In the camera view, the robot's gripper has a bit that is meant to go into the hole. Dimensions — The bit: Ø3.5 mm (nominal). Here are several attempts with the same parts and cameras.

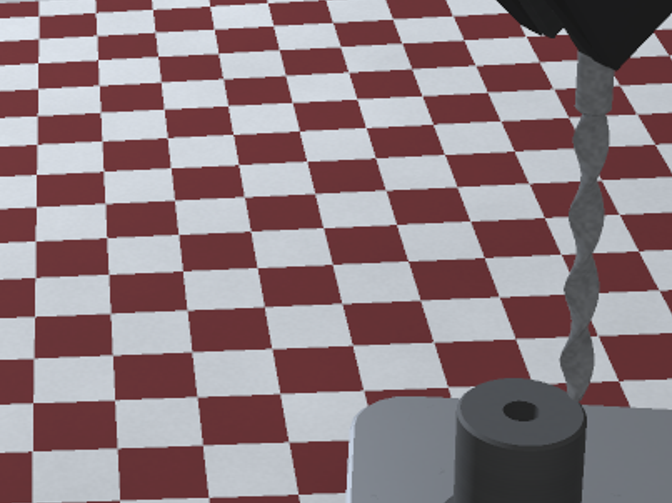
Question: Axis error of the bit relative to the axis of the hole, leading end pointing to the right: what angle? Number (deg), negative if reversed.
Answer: 0
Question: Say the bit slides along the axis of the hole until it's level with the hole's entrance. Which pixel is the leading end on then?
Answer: (572, 435)
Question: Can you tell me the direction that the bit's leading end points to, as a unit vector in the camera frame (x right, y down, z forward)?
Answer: [0.09, 0.90, 0.43]

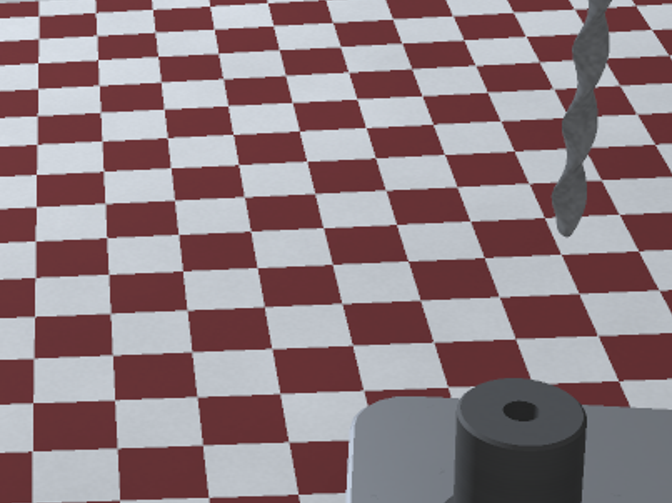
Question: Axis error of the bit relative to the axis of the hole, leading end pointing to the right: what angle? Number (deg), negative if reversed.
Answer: -4
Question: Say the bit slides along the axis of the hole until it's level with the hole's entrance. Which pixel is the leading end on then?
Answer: (553, 413)
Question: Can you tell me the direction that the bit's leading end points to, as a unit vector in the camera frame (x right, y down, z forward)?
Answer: [0.05, 0.86, 0.51]

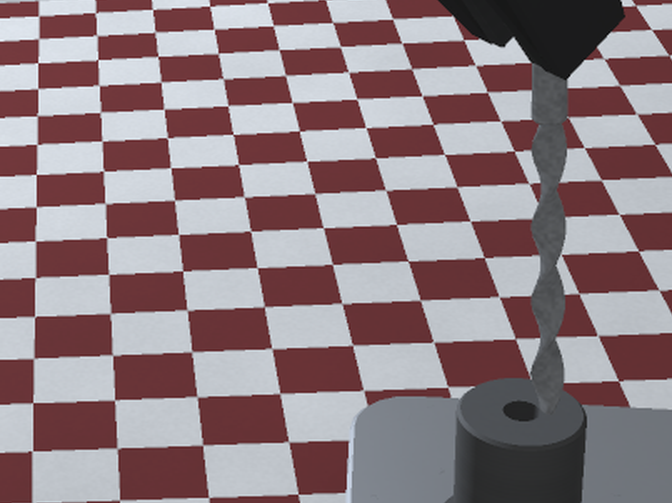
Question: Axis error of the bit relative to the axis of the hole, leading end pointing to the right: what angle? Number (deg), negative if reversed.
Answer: 2
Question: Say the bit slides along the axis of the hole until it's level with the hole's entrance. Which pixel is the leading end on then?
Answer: (546, 426)
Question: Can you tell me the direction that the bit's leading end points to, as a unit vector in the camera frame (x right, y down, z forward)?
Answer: [0.11, 0.92, 0.36]

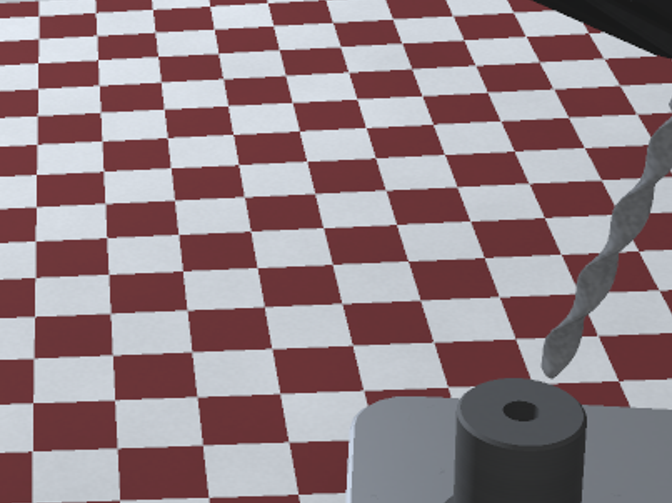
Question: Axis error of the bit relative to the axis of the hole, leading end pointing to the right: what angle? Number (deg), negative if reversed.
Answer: -20
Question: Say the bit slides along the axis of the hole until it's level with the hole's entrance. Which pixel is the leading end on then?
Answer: (546, 402)
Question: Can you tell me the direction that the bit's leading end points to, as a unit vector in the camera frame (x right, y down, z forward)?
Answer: [-0.26, 0.84, 0.48]

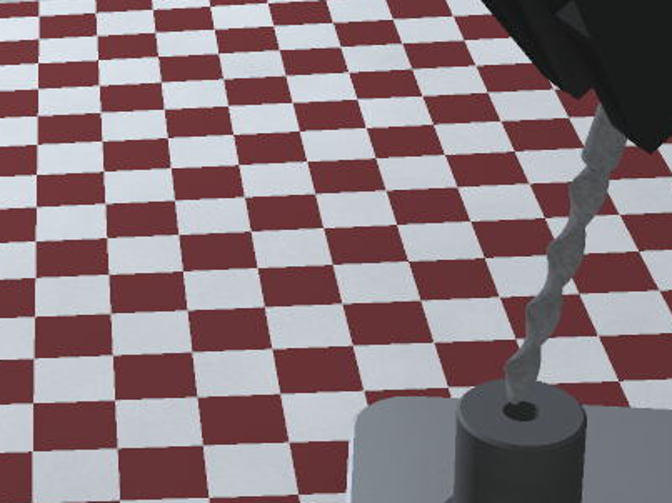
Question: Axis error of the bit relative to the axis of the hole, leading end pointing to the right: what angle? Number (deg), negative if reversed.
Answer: -12
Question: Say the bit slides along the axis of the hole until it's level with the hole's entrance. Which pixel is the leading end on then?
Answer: (511, 439)
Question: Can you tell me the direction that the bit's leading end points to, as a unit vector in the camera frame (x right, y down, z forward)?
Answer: [-0.04, 0.75, 0.66]

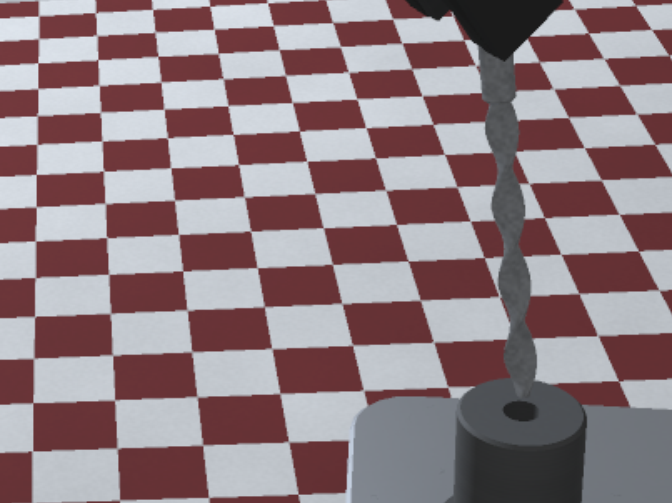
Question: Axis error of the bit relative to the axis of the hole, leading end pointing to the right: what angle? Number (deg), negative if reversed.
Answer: 7
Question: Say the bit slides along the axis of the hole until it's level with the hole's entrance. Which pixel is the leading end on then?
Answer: (522, 405)
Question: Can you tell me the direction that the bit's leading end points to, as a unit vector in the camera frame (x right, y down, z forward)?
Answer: [0.15, 0.96, 0.24]

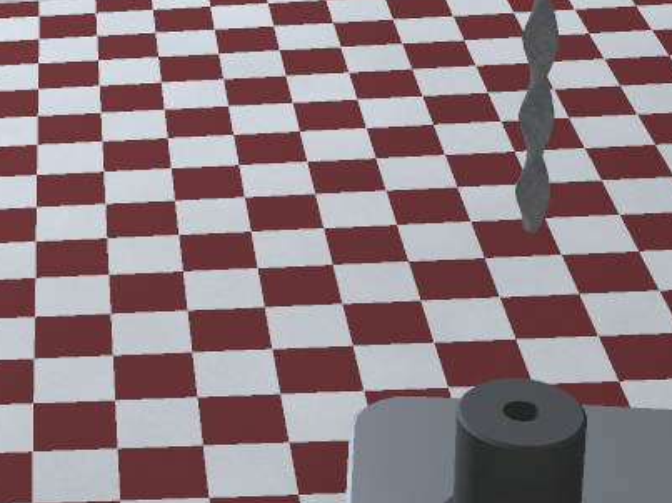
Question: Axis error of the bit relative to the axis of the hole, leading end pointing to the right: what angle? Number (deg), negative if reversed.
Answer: 0
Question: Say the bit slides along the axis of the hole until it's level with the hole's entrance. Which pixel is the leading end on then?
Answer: (521, 411)
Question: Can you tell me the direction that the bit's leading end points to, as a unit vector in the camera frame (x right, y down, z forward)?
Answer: [0.09, 0.90, 0.43]

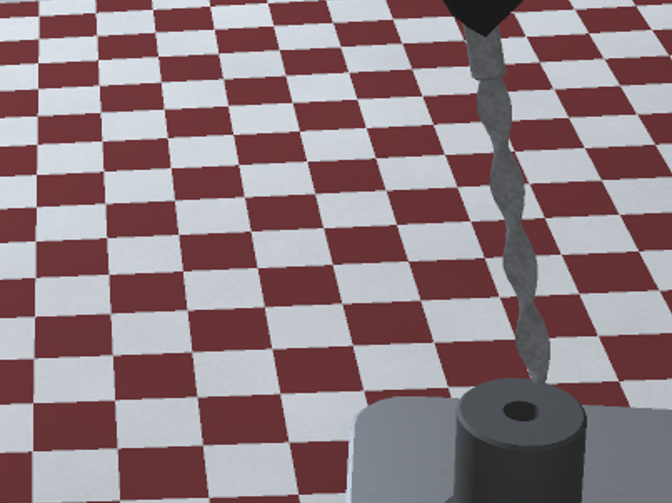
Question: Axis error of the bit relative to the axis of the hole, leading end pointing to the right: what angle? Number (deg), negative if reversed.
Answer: 11
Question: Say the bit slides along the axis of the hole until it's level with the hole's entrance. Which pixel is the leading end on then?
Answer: (535, 429)
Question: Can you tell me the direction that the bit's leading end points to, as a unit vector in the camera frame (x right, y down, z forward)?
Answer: [0.21, 0.96, 0.18]
